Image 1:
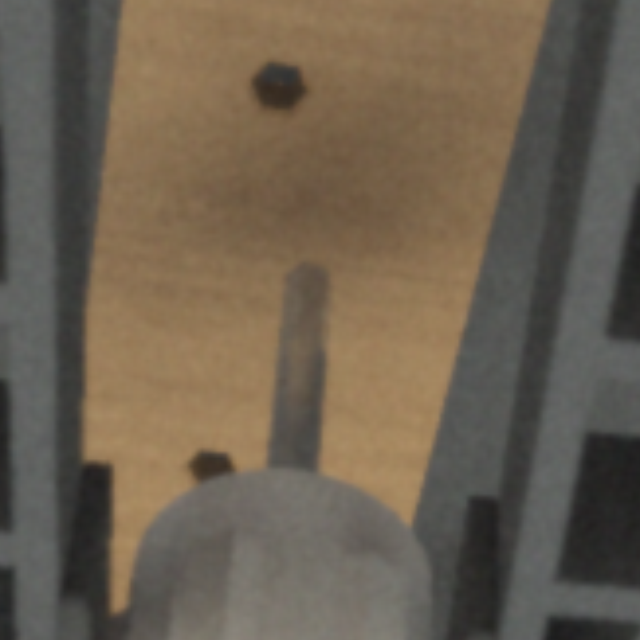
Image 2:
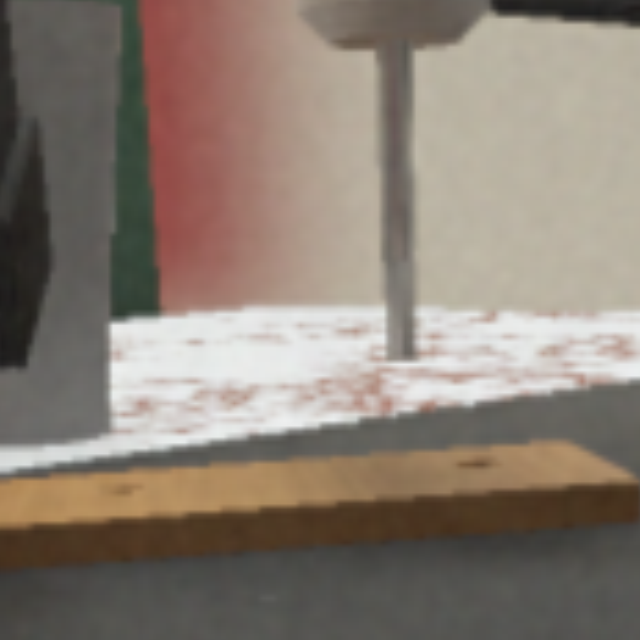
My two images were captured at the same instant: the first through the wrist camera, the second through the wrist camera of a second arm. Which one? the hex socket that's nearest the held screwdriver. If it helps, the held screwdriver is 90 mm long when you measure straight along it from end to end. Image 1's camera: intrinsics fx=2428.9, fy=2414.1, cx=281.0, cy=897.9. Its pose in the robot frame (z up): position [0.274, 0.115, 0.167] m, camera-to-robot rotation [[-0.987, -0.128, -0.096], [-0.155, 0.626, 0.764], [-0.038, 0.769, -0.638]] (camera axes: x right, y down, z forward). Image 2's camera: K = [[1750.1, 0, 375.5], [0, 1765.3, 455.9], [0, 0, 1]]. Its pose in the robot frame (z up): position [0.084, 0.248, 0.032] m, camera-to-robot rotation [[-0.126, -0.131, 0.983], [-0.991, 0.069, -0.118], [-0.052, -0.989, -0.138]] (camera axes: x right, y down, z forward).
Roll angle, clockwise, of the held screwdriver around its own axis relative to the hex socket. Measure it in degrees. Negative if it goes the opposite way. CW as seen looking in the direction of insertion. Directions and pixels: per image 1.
+8
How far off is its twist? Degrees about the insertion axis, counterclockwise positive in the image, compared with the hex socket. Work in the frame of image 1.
-8
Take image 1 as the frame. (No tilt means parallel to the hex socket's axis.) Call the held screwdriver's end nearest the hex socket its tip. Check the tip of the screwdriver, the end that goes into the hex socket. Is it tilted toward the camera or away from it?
Away from it
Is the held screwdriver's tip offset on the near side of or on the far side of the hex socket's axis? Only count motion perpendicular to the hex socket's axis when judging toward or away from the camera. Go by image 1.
Far side
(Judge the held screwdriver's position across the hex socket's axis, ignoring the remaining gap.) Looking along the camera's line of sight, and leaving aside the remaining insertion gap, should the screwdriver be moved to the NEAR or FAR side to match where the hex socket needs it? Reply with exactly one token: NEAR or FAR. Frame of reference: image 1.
NEAR
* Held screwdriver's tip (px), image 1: [309, 280]
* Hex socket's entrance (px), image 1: [279, 90]
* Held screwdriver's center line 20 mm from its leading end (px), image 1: [294, 447]
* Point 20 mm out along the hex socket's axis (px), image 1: [267, 249]
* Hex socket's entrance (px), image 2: [477, 463]
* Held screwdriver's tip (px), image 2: [402, 360]
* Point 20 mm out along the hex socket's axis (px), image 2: [469, 272]
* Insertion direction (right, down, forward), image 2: [0.05, 0.99, 0.14]
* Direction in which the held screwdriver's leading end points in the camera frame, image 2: [0.03, 0.99, 0.11]
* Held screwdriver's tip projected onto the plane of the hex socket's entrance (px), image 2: [407, 474]
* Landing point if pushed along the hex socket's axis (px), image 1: [313, 189]
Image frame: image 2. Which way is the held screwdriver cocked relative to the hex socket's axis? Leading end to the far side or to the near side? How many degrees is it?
2° to the near side
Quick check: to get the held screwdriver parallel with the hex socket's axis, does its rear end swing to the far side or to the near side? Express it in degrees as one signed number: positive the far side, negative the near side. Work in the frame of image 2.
-2
